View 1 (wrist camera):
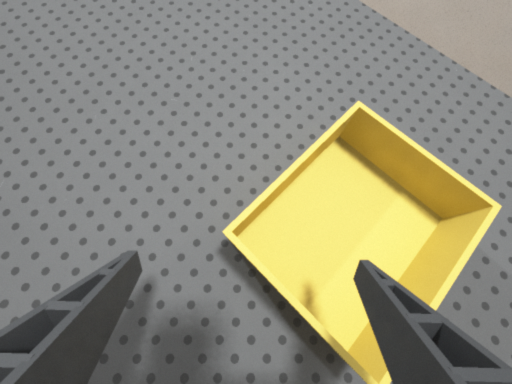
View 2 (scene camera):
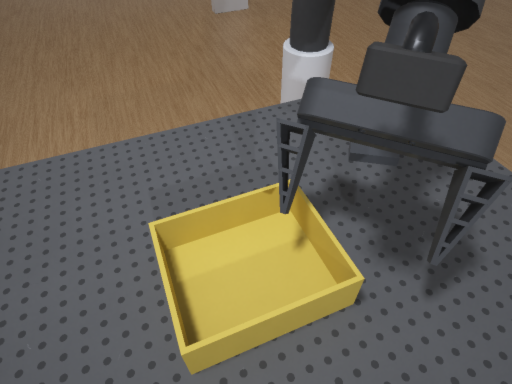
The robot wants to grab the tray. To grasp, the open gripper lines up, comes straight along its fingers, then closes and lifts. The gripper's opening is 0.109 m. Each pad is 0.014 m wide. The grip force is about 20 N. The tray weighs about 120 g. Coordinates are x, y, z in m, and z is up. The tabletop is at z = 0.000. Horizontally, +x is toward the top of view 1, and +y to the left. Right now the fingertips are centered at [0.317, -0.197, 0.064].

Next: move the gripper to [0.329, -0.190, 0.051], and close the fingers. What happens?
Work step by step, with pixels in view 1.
Open fingertips: [141, 238] and [329, 246]
Their height above the table: 0.051 m
Way in: clear.
Between the pads: nothing. They close 0.003 m to the side of it.
Answer: The fingers miss it, and close on air.
